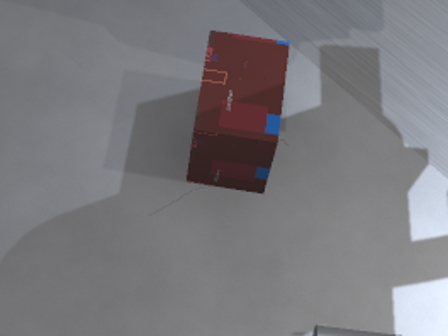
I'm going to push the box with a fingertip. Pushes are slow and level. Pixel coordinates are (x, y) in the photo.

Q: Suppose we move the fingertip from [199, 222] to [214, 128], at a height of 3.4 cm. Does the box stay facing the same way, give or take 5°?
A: No.
